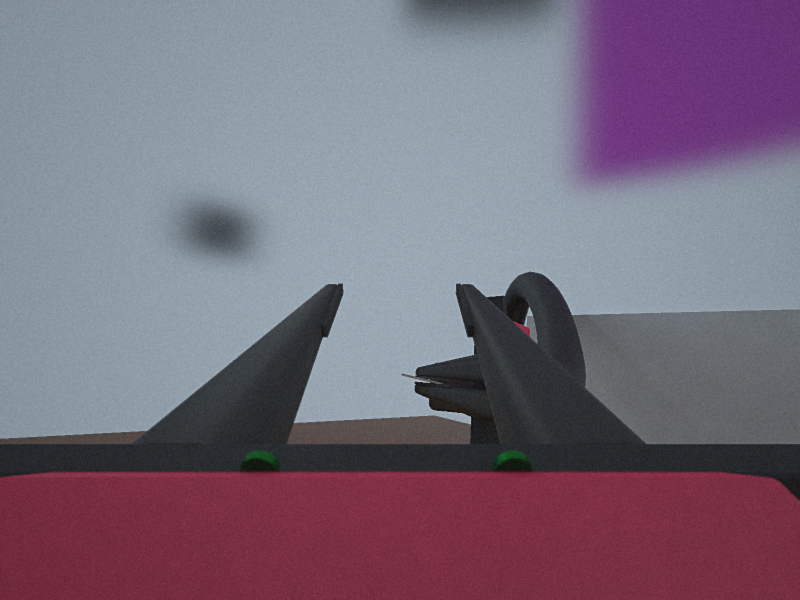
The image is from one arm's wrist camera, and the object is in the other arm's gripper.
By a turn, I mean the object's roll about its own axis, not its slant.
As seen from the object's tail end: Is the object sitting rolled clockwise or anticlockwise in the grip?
anticlockwise
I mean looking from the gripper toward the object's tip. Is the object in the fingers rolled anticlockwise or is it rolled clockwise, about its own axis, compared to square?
anticlockwise
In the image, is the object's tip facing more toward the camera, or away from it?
toward
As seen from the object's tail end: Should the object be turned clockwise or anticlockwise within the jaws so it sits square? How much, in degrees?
clockwise, 9 degrees
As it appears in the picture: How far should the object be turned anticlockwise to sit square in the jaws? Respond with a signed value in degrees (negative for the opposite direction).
9
